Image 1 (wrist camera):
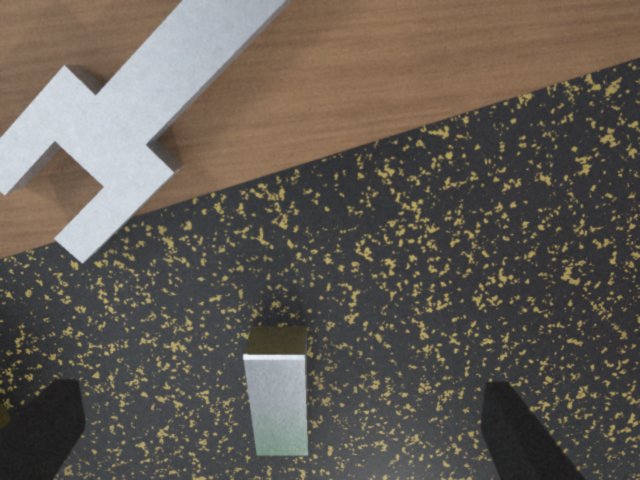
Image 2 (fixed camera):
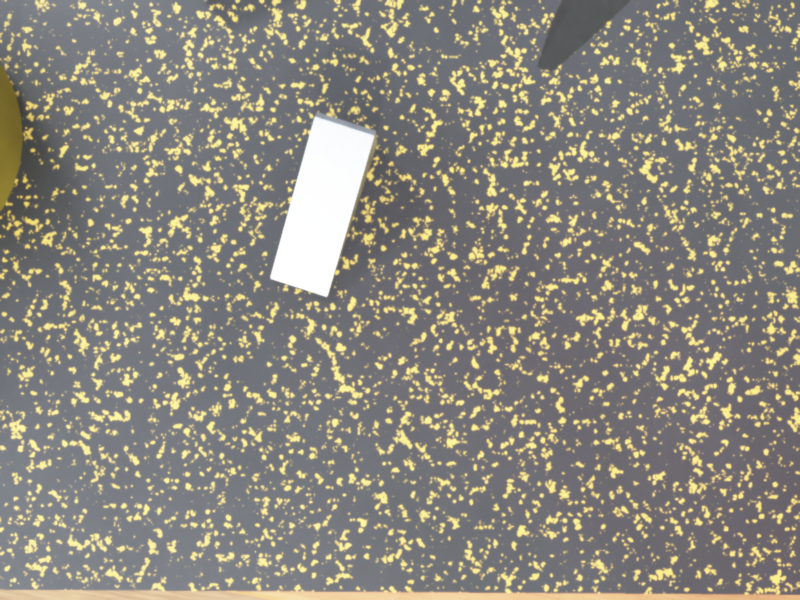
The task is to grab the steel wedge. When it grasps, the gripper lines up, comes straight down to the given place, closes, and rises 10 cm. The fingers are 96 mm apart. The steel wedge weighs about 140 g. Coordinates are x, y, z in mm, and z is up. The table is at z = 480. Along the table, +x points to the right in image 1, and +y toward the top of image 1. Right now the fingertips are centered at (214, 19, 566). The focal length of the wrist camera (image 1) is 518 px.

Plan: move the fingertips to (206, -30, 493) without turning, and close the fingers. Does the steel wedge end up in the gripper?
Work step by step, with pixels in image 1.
Open fingertips: (160, 392) and (398, 393)
Their height above the table: 13 mm
Way in: clear.
The fingers overlap it by 5 mm from their tips.
Width at the pads: 22 mm
Once gripped, the pads press on it head-on.
Weight: about 140 g
Center of mass: (279, 385), 0 mm horizontally from the middle of where it's gripped
The pads can hold that.
Answer: Yes.
